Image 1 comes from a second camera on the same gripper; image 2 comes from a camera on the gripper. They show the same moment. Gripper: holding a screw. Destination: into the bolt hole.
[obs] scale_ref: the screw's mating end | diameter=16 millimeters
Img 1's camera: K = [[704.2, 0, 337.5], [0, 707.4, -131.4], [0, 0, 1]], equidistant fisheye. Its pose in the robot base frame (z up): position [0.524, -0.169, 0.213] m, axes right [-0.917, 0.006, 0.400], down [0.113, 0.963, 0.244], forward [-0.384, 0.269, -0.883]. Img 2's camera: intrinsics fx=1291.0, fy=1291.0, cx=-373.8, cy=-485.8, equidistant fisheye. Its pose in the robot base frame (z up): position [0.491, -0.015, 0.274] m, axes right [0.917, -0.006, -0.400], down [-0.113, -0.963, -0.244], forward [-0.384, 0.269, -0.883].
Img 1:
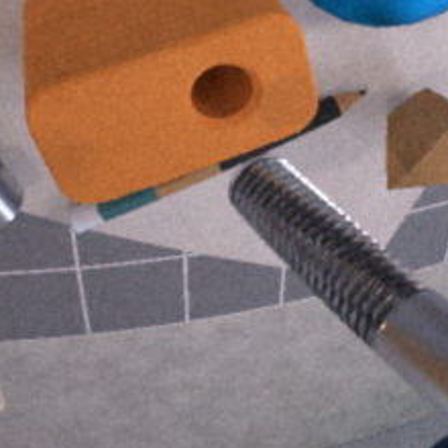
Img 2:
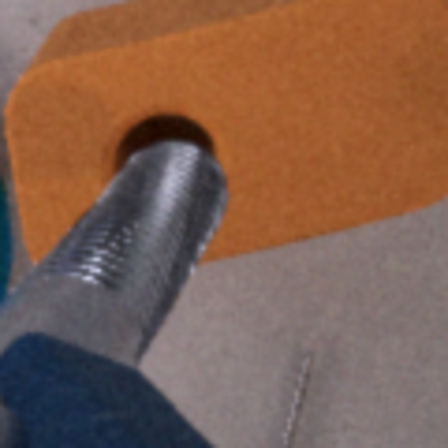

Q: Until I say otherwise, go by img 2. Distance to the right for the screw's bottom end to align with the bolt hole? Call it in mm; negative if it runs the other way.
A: -1.4
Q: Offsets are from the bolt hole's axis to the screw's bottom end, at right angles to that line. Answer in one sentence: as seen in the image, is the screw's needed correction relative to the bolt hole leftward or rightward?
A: Its needed correction is leftward.
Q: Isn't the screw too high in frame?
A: Yes
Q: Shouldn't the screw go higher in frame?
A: No
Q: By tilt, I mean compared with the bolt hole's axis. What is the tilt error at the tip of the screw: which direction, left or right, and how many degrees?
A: Right, 12°
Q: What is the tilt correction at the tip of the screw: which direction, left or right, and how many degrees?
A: Left, 12°
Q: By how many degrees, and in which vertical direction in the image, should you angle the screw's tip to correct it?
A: 2° down
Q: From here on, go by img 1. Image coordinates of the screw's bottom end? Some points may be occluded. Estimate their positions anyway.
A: (257, 182)
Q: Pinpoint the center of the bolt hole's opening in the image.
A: (224, 96)
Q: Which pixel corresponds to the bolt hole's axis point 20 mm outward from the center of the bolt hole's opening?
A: (247, 140)
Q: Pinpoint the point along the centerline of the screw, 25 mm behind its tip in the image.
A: (321, 245)
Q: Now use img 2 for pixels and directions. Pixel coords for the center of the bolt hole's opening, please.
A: (164, 166)
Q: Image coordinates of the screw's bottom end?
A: (173, 193)
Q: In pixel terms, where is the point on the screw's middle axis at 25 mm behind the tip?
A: (129, 256)
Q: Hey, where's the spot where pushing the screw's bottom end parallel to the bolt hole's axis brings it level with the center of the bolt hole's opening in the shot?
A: (174, 143)
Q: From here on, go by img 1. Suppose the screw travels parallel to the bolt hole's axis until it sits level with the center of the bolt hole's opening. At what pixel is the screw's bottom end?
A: (220, 109)
